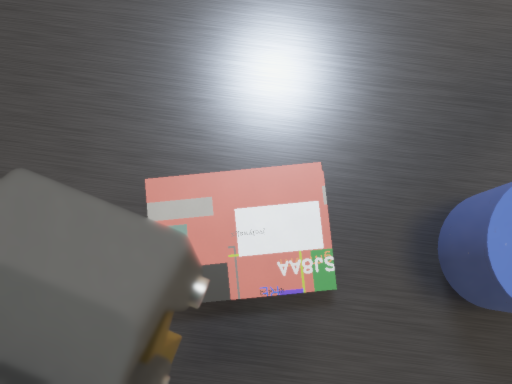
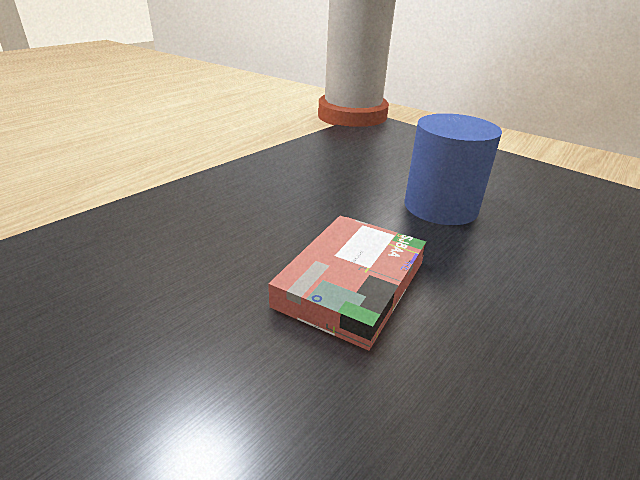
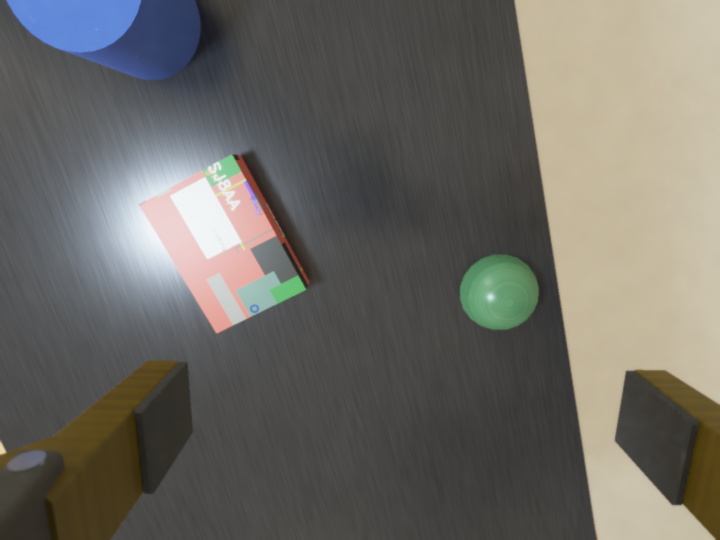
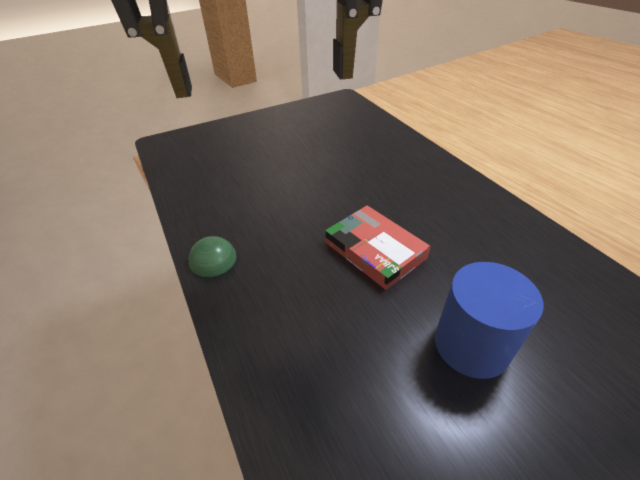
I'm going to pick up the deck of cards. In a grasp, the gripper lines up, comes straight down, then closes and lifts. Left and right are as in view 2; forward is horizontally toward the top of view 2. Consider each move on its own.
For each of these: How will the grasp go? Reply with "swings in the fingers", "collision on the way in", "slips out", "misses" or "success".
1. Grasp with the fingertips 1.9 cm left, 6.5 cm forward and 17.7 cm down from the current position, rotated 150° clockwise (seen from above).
collision on the way in
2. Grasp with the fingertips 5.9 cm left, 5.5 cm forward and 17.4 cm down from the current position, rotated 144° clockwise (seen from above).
success
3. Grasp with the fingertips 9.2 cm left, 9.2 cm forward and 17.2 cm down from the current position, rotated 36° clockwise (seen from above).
slips out
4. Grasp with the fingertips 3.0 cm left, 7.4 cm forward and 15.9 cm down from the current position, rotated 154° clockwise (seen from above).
misses
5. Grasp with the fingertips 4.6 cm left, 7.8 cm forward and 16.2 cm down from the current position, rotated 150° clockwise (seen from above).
misses
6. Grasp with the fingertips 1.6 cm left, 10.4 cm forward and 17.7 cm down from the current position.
slips out
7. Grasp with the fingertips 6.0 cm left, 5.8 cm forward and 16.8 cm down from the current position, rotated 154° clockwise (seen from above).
success
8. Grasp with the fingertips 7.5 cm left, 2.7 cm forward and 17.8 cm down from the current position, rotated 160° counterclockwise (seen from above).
collision on the way in
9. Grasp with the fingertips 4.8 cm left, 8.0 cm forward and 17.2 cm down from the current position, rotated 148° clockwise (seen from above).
success
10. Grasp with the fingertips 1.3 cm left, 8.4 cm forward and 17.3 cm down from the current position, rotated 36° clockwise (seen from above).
slips out
